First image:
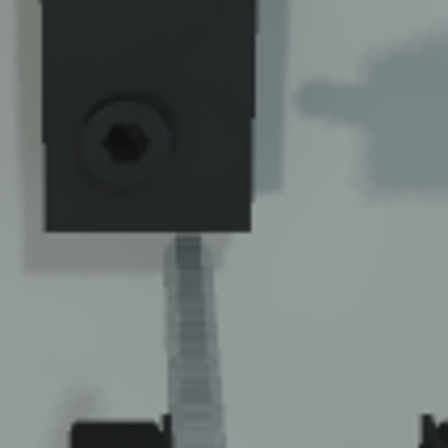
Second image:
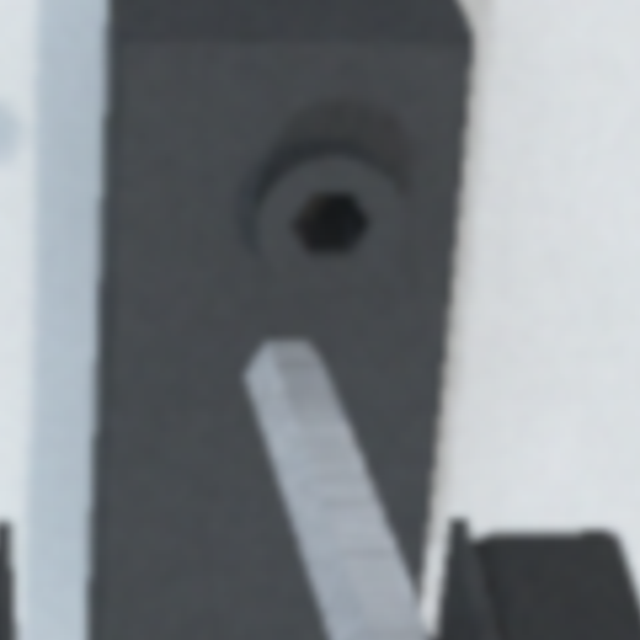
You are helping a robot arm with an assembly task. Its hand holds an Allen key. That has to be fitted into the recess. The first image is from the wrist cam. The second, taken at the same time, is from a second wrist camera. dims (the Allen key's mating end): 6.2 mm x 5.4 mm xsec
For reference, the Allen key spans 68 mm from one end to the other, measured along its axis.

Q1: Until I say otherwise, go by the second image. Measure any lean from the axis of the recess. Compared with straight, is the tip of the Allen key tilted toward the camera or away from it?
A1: The tip is tilted 8° away from the camera.
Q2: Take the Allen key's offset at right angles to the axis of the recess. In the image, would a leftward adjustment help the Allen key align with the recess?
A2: No
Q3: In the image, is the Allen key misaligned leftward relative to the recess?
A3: Yes
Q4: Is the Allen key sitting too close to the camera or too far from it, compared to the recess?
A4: Too close
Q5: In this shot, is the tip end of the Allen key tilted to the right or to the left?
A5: It's tilted to the left.
